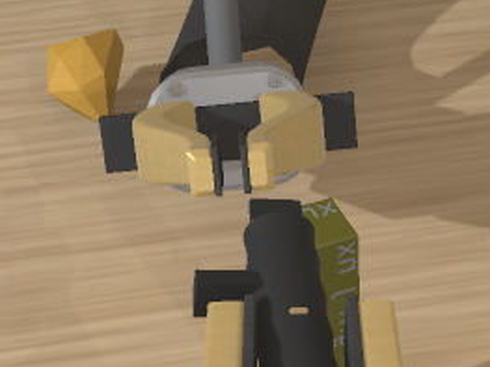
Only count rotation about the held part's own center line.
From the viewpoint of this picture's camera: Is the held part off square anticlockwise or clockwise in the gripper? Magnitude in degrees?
9° clockwise
